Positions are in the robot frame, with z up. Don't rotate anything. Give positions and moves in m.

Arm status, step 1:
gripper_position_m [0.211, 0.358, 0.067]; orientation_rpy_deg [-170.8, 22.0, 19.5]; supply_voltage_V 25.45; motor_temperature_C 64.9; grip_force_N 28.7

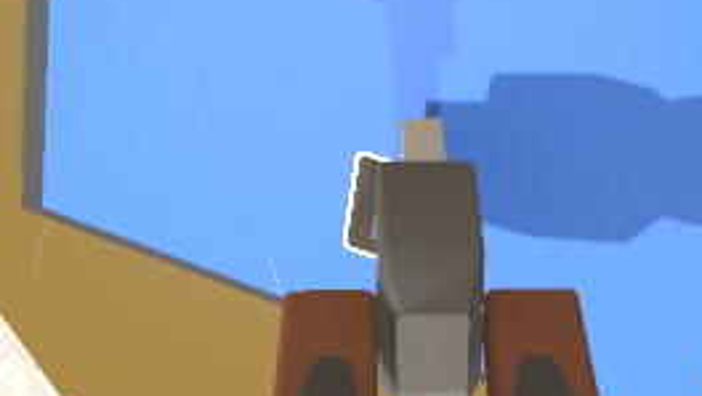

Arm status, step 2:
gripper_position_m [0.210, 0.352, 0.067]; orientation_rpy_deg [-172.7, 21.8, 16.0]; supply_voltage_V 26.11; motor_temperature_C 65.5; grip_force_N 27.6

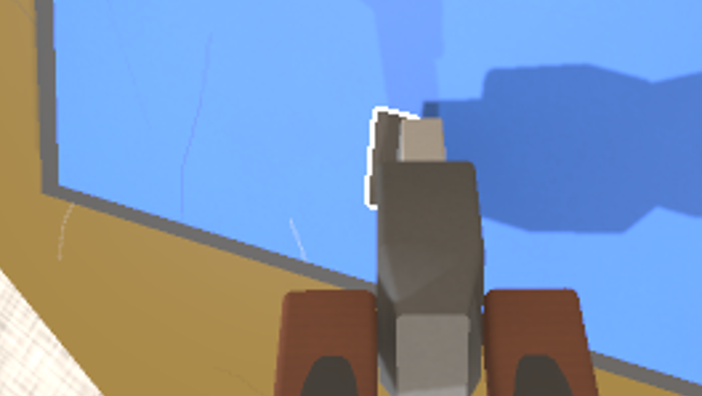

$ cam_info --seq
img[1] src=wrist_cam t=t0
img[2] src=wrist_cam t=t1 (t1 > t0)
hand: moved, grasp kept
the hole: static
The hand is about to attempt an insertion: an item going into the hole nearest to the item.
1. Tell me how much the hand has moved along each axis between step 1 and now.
[-0.001, -0.006, 0.000]

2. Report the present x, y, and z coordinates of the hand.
[0.210, 0.352, 0.067]

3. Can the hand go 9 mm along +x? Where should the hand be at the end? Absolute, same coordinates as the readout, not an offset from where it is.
[0.219, 0.352, 0.067]

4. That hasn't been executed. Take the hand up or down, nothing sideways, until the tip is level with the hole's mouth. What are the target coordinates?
[0.210, 0.352, 0.065]
